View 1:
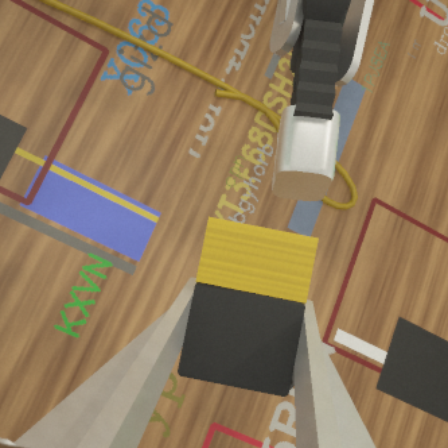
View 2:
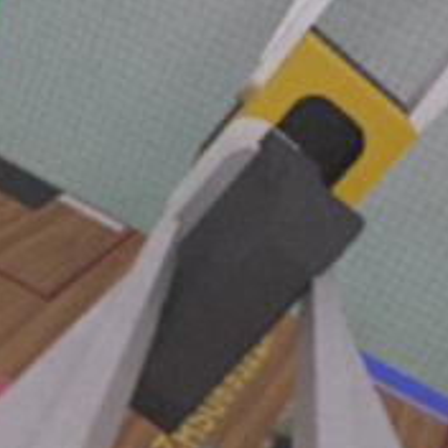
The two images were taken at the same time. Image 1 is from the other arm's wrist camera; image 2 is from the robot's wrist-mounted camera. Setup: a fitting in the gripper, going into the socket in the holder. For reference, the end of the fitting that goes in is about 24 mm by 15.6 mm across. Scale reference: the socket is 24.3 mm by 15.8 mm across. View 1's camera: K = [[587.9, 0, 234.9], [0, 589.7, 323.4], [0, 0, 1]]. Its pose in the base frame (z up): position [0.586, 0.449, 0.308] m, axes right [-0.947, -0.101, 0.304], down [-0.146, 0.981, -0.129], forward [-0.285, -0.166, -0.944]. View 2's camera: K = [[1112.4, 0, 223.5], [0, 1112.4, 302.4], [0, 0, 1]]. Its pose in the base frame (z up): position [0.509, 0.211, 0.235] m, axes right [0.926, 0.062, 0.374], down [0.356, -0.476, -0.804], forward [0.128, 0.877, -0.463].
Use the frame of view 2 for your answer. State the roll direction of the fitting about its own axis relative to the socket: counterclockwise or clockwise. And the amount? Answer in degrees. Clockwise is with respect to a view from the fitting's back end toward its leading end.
counterclockwise, 0.4°
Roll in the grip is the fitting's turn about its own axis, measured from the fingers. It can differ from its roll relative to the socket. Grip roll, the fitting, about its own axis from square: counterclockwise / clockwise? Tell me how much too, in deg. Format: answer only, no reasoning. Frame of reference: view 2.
clockwise, 29.2°
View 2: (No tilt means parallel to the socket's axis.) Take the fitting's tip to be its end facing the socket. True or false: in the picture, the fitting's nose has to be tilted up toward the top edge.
False
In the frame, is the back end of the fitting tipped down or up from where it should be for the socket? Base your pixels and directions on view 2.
down
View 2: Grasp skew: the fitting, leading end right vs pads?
no
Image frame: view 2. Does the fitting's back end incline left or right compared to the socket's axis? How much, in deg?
right, 1.6°
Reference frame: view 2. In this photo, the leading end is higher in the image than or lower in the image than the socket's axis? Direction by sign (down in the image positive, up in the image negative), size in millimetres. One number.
0.3
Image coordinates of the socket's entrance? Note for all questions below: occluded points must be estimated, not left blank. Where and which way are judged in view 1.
[260, 242]
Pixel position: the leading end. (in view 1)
[300, 186]
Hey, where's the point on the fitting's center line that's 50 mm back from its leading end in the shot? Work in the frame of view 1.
[320, 17]
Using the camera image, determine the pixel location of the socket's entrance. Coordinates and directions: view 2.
[300, 161]
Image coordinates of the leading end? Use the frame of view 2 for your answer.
[236, 187]
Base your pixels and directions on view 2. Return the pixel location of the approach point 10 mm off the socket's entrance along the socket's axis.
[300, 174]
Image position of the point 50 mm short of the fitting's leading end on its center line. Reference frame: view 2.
[225, 317]
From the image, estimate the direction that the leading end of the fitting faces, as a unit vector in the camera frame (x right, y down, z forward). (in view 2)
[0.04, -0.42, 0.91]
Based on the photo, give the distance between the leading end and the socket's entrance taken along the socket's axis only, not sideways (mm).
18.6 mm
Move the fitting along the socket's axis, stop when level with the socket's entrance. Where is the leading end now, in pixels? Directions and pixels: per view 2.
[242, 162]
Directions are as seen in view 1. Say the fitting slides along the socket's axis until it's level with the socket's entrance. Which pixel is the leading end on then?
[288, 252]
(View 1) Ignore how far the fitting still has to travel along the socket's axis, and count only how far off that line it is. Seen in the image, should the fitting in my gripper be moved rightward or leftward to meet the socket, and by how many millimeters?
Leftward, 7.8 mm
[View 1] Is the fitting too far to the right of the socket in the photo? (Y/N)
Y
